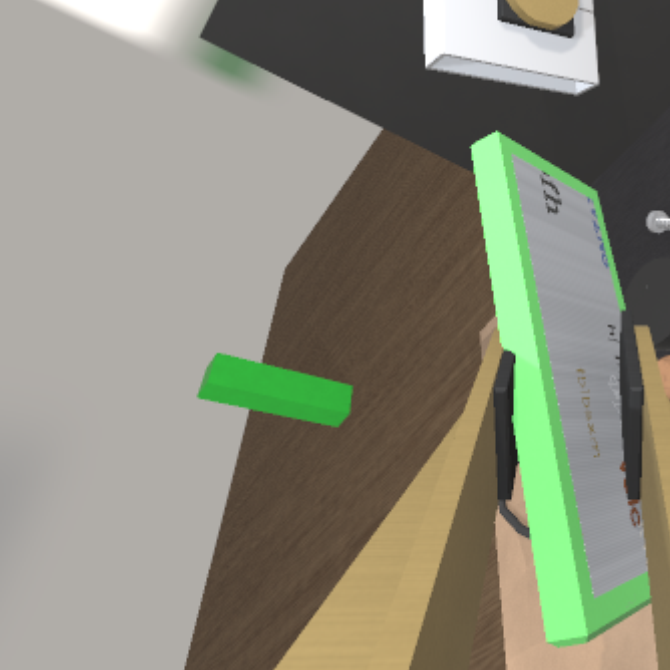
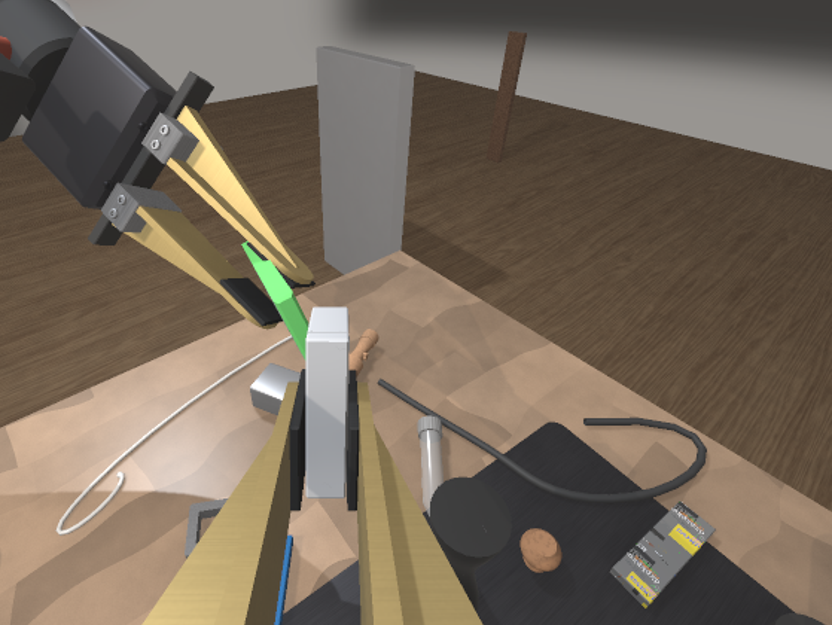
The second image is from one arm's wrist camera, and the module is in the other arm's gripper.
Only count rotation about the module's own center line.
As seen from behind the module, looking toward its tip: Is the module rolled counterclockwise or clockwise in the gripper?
counterclockwise

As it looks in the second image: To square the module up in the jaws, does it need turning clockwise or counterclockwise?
counterclockwise

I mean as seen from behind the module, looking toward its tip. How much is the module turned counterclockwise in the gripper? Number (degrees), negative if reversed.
31

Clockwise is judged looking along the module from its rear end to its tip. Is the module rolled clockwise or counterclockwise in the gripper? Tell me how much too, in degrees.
counterclockwise, 31°
